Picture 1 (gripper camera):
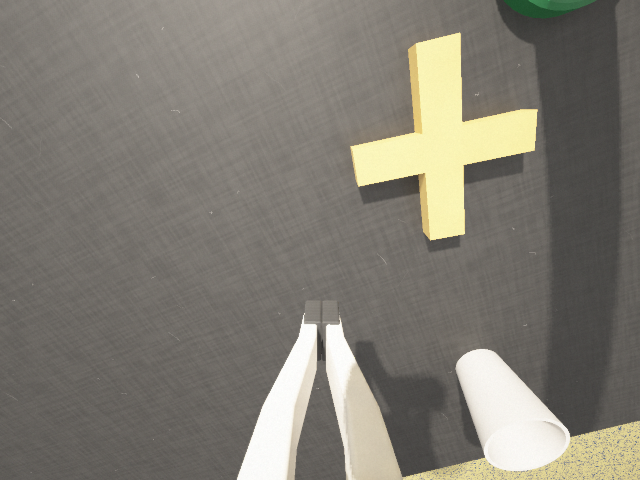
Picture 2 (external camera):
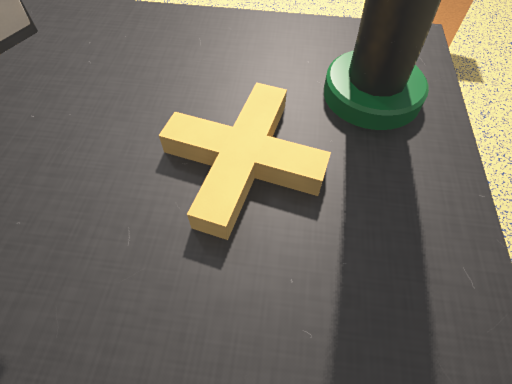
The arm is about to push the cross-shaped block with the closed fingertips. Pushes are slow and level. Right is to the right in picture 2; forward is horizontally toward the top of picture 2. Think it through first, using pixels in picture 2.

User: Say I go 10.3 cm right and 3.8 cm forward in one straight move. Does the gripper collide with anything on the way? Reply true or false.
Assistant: Path of the gripper's tip: (8, 38) to (220, 0)
Height above the table: 11.8 cm to 11.8 cm
Nothing is in the way.
Answer: false
